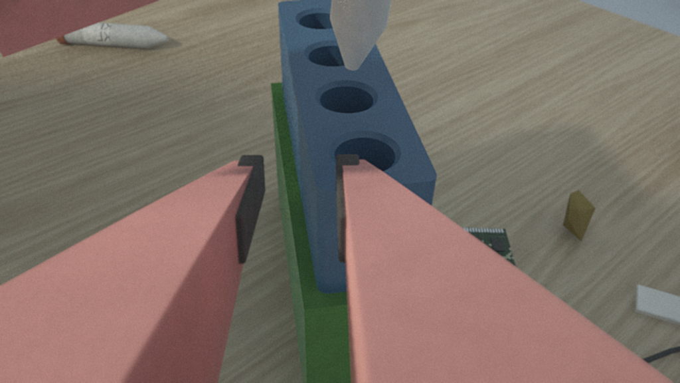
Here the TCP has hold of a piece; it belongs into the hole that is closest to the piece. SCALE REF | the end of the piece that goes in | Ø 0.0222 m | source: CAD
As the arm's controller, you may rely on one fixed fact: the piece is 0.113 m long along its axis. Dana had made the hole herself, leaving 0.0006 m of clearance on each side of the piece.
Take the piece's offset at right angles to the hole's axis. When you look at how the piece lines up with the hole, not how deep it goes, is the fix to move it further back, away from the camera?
Yes
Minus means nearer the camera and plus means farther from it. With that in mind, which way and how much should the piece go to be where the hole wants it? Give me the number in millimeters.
+5.6 mm
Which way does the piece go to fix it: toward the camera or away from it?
Away from the camera, 5.6 mm.
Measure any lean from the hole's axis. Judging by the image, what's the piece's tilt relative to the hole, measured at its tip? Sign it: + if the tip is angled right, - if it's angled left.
-5.4°
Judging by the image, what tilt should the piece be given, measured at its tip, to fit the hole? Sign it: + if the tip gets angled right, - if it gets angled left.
5.4°
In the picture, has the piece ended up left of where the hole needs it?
No
